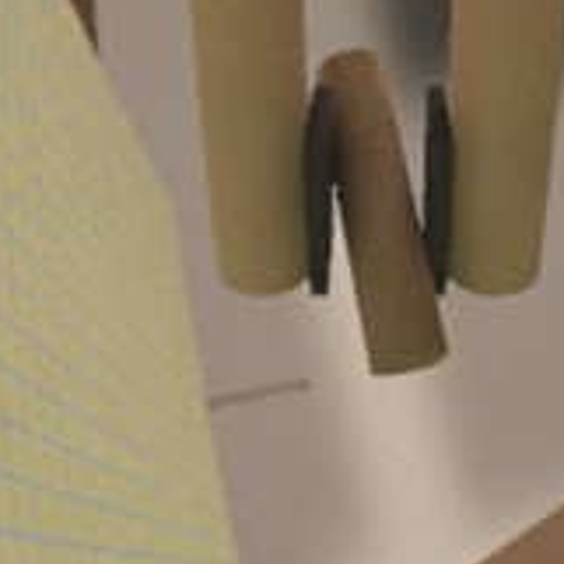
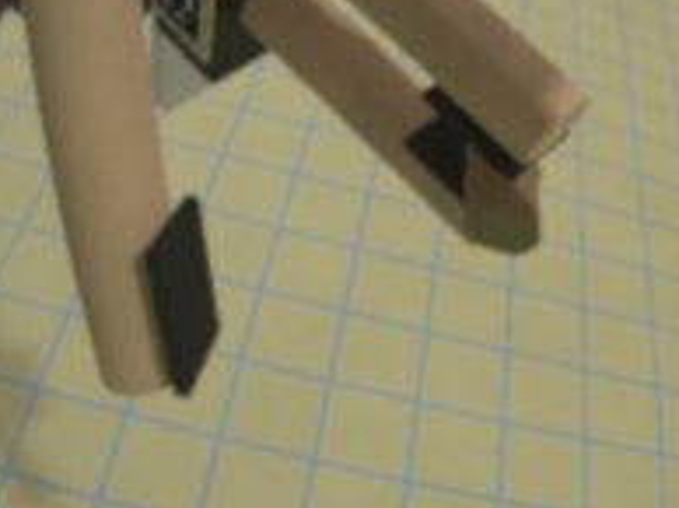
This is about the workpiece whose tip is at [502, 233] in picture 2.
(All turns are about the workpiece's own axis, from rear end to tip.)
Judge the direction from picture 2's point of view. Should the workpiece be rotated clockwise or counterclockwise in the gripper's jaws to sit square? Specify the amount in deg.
counterclockwise, 10°
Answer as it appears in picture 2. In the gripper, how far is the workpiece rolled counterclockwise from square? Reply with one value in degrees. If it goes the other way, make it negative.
-10
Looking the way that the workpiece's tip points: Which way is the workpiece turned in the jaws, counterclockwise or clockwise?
counterclockwise
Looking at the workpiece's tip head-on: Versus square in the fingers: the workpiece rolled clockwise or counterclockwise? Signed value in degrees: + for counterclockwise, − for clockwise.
-10
